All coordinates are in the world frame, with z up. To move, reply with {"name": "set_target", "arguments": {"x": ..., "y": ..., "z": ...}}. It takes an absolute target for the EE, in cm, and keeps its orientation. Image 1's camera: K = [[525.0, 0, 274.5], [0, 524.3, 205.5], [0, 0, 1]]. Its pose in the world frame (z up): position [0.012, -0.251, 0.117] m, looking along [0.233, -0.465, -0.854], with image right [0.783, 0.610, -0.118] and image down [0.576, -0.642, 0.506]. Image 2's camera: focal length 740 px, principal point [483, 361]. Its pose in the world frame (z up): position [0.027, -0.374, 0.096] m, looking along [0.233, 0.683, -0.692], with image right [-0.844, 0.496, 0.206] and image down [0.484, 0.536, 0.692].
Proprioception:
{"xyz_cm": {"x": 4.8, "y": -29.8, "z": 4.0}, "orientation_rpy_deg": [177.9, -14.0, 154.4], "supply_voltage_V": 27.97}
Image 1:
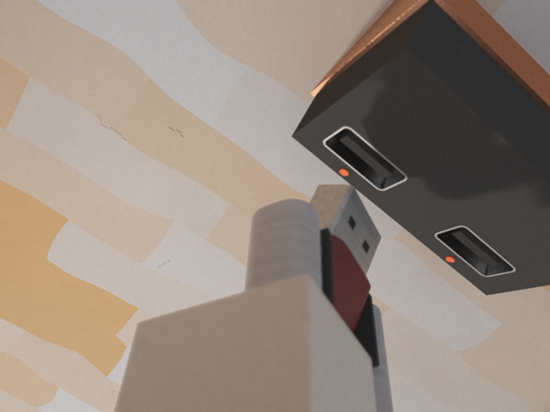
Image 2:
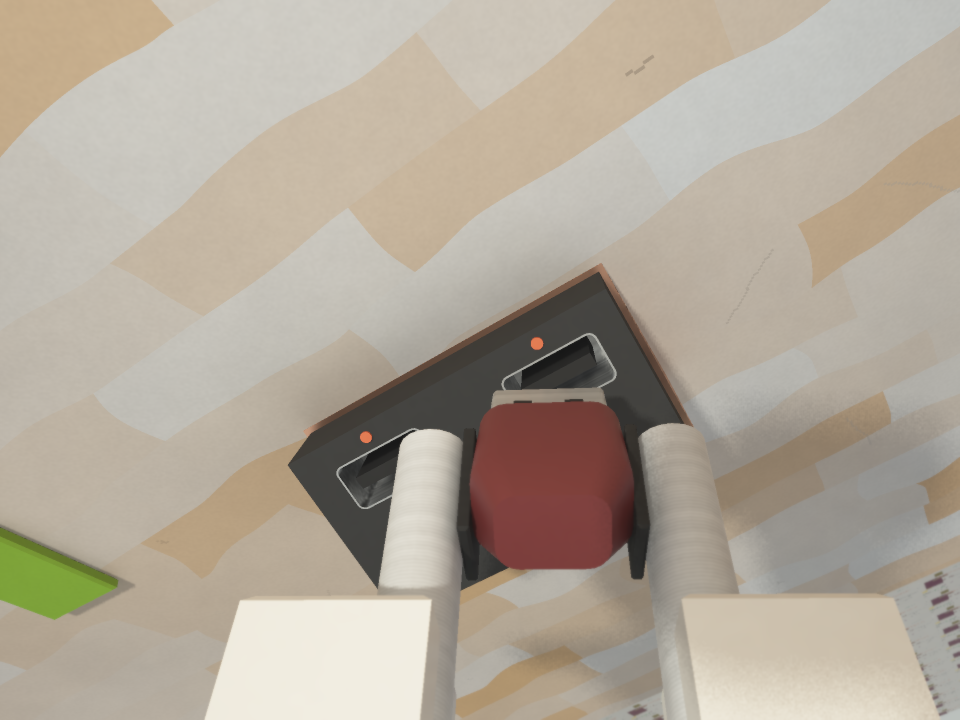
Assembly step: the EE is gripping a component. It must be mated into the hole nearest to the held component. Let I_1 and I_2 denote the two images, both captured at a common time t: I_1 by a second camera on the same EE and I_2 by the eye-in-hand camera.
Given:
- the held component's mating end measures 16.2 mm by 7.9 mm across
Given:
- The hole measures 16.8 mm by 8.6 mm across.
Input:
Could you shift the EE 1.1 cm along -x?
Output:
{"name": "set_target", "arguments": {"x": 3.7, "y": -29.8, "z": 4.0}}

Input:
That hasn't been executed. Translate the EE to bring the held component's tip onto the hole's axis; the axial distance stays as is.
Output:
{"name": "set_target", "arguments": {"x": 4.6, "y": -29.8, "z": 4.0}}

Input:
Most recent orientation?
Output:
[177.9, -14.0, 154.4]
